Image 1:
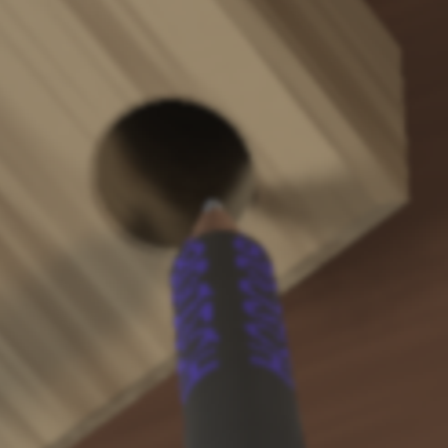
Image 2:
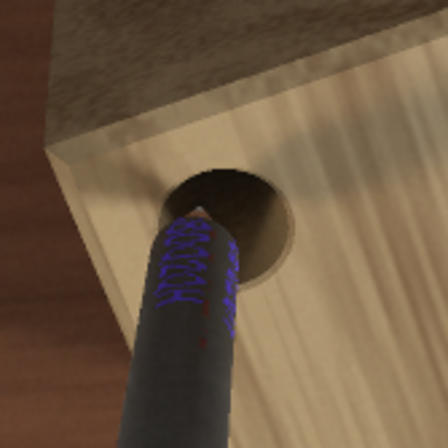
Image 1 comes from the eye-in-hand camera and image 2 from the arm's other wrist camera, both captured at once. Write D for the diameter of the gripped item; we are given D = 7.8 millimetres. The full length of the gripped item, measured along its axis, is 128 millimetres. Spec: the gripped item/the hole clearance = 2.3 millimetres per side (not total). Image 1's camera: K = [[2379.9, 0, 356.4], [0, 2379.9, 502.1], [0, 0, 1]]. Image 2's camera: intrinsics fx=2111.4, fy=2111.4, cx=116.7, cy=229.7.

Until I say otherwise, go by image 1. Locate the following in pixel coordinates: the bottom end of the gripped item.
(212, 204)

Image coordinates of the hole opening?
(174, 177)

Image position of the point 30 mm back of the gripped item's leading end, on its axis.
(236, 387)

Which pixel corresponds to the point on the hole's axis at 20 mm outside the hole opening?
(155, 266)

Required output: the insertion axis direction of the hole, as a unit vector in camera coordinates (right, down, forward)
[0.00, -0.44, 0.90]

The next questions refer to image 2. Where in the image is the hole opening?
(223, 230)

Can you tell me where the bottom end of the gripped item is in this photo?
(199, 211)

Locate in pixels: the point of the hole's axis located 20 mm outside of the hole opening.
(234, 333)

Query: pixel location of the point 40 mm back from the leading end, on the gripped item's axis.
(180, 379)

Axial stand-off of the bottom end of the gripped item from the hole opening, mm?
1.1 mm

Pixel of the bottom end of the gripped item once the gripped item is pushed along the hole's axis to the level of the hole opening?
(199, 205)

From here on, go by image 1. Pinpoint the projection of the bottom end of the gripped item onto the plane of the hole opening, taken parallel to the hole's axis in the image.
(213, 199)

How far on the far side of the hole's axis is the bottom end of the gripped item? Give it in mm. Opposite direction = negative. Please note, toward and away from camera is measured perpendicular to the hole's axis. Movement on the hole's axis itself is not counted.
1.2

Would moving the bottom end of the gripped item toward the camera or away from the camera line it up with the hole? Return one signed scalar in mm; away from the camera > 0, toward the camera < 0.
-1.2

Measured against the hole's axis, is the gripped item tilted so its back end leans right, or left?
Right

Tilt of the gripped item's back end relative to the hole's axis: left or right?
Right

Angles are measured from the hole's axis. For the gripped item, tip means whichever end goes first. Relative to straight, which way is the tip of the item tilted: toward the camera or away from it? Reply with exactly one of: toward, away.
toward
